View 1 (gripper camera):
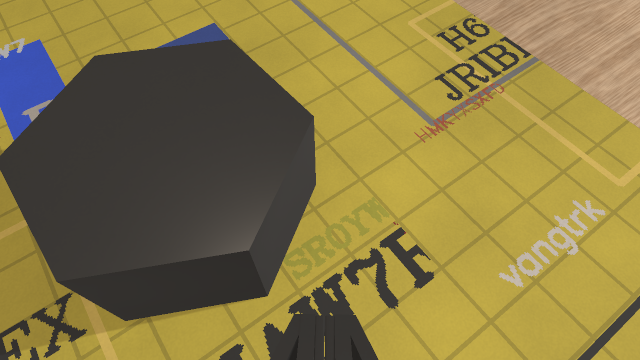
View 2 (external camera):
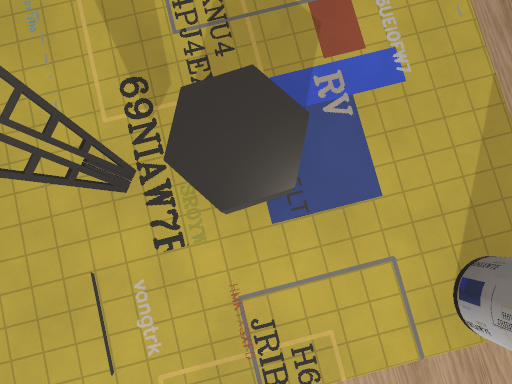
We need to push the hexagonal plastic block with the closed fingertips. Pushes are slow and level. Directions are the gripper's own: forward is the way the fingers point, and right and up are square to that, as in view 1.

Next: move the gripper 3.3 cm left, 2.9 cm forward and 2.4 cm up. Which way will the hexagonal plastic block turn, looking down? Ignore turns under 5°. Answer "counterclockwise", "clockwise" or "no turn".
no turn
